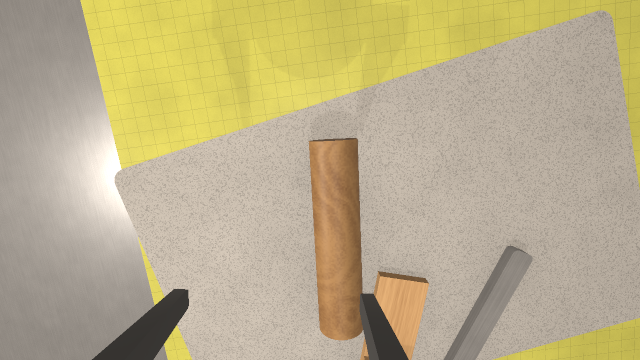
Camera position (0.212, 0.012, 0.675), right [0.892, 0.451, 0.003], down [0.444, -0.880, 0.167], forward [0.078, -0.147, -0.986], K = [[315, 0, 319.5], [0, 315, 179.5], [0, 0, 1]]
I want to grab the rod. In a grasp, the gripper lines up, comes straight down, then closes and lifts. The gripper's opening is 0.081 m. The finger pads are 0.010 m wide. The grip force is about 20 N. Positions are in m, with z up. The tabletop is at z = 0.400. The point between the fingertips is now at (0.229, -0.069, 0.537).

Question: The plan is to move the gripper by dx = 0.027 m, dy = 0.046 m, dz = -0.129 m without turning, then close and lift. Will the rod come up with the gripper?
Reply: Yes

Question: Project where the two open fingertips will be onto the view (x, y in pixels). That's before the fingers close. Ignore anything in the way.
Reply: (299, 186) and (393, 188)

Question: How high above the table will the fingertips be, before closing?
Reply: 0.009 m
